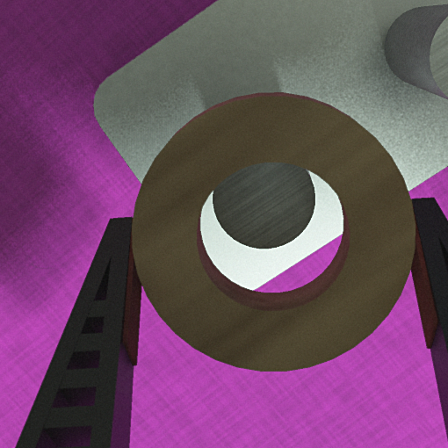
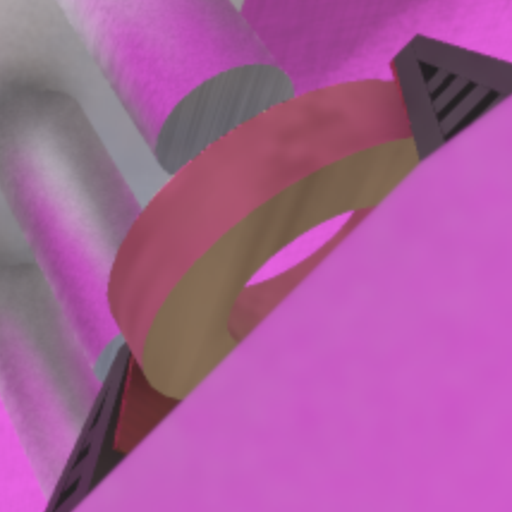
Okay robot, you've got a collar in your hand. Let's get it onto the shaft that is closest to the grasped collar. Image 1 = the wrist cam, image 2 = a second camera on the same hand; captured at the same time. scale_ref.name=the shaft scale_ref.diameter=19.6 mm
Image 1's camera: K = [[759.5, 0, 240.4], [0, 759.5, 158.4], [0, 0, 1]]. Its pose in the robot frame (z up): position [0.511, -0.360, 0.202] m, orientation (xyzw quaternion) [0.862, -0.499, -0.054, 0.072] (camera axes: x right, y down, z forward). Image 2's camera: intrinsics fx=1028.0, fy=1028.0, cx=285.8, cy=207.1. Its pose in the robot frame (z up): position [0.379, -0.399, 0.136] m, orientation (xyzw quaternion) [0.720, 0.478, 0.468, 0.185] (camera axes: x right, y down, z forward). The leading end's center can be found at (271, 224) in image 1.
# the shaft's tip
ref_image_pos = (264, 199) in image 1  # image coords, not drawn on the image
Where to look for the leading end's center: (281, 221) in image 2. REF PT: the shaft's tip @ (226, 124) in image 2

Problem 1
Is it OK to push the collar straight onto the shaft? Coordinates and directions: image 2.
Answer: Yes. It's lined up and straight, so guide it straight on.
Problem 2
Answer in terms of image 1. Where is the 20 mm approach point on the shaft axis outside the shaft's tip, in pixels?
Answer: (265, 227)
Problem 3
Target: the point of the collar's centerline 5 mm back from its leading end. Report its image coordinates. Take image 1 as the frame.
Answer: (272, 231)
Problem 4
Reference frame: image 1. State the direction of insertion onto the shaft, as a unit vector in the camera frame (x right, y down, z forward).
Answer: [0.02, -0.18, 0.98]
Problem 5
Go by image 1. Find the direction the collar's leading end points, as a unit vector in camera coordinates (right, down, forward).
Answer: [0.02, -0.15, 0.99]
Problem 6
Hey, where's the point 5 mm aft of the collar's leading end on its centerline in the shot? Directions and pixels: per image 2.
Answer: (302, 253)
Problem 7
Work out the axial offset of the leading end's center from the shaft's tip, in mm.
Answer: 16.0
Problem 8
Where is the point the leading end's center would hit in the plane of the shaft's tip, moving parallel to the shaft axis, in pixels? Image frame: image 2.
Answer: (217, 129)
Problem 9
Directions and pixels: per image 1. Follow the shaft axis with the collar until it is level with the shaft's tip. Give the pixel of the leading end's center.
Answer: (270, 202)
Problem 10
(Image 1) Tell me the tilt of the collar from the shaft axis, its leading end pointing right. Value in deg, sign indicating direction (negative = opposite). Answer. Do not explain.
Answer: 0
